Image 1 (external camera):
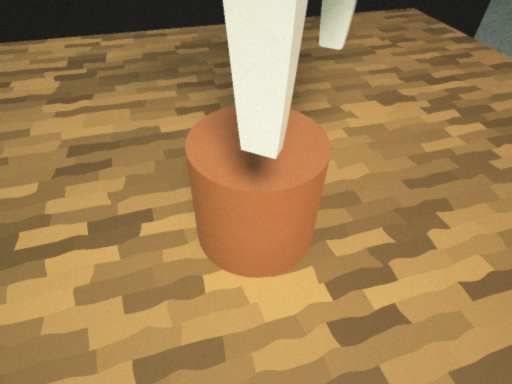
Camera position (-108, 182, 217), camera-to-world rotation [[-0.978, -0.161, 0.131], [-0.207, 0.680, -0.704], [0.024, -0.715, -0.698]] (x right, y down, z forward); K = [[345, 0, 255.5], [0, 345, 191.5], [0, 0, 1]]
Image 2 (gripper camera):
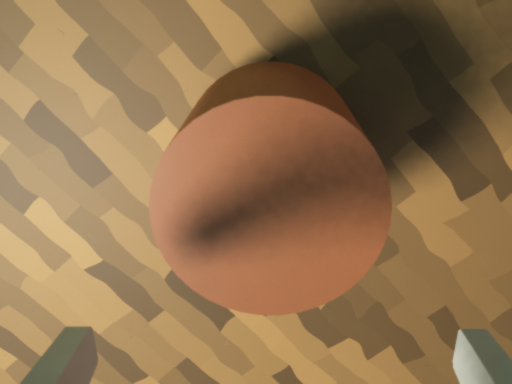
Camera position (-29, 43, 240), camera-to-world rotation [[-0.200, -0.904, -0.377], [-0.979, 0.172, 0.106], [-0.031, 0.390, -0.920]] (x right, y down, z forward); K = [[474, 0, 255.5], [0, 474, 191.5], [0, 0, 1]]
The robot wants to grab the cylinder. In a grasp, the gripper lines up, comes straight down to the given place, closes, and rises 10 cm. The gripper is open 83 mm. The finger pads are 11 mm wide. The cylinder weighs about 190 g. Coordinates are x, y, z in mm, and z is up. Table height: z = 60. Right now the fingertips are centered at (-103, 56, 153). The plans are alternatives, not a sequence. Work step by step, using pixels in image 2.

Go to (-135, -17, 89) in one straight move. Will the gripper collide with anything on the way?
Path of the gripper's tip: (272, 344) to (487, 264)
Height above the table: 93 mm to 29 mm
After 51 mm, a finger hits the cylinder at (247, 308).
Answer: Yes.

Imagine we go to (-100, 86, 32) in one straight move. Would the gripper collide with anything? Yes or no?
Path of the gripper's tip: (272, 344) to (208, 171)
Height above the table: 93 mm to -28 mm
After 49 mm, a finger hits the cylinder at (378, 255).
Answer: Yes

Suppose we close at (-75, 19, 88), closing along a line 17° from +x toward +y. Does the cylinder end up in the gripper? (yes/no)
Open fingertips: (313, 5) and (417, 226)
Their height above the table: 28 mm
Way in: clear.
The fingers overlap it by 34 mm from their tips.
They only catch its edge, so the first finger pushes it aside.
Answer: no

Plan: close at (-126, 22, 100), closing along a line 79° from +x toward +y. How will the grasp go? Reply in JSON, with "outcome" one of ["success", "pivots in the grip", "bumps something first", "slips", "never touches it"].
Open fingertips: (262, 279) and (506, 280)
Their height above the table: 40 mm
Way in: a finger hits the cylinder at (261, 313).
Answer: {"outcome": "bumps something first"}

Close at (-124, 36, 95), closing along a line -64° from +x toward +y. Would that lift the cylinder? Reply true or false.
Open fingertips: (248, 327) and (445, 208)
Their height above the table: 35 mm
Way in: clear.
Between the pads: nothing. They close 4 mm to the side of it.
Answer: false
